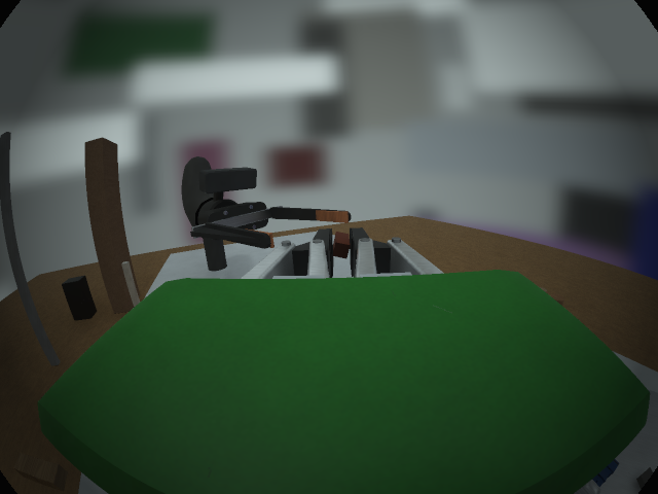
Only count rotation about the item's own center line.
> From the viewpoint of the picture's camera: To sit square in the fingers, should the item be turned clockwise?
No

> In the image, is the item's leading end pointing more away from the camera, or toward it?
Away
